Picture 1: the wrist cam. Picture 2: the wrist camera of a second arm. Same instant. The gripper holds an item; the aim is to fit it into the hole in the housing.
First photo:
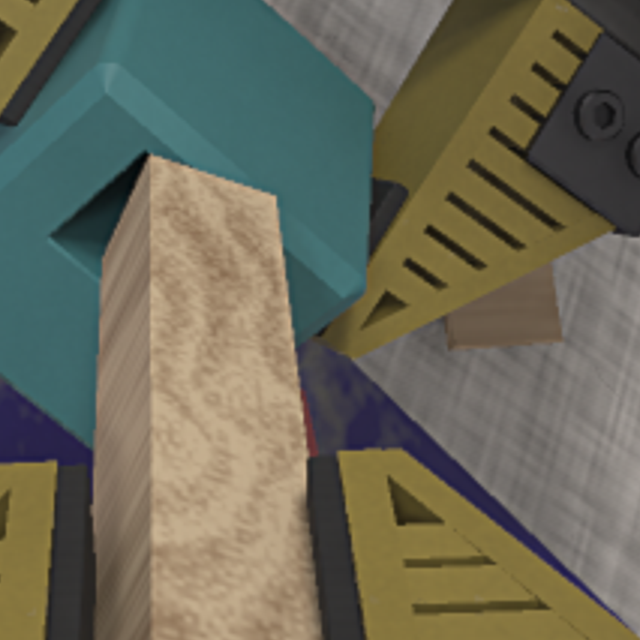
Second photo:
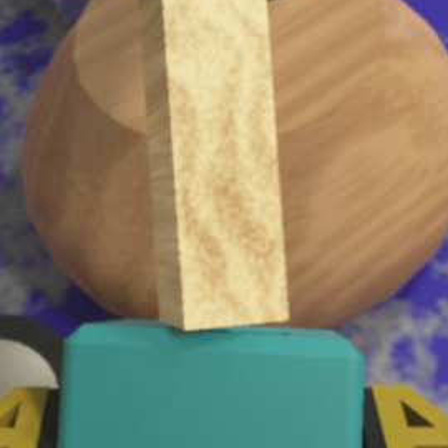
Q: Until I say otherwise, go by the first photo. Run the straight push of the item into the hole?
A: Not yet. Tilt the item's back end 8° to the left, pivoting on its tip. Roll it 21° clockwise, as seen from its back end. Move the item 3.3 mm to the left and 3.5 mm further from the camera. Then push it straight in.

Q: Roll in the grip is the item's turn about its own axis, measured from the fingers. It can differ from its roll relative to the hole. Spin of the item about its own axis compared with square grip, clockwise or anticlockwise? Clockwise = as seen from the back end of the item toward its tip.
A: Clockwise

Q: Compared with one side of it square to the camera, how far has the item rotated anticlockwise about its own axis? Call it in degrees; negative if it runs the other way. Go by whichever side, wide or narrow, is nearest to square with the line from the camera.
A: -24

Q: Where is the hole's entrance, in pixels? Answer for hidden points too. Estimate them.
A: x=150, y=242

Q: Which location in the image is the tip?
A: x=188, y=228

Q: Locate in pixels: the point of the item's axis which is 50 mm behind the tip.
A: x=203, y=615

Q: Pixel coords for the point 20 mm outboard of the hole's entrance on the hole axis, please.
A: x=118, y=366

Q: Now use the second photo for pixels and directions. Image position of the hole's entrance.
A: x=231, y=330

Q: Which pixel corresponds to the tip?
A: x=221, y=320

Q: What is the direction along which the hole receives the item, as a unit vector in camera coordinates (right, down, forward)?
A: [-0.05, 0.99, -0.11]

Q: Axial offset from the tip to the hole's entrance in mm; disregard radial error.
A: 1.3 mm

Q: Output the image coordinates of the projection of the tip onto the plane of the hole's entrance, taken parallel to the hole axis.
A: x=221, y=330

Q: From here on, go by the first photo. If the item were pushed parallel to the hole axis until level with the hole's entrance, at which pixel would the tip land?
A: x=189, y=221

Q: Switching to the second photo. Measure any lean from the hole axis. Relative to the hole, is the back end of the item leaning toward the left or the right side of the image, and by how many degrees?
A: Toward the left side, 7 degrees

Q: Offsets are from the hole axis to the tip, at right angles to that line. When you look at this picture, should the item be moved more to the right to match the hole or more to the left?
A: right
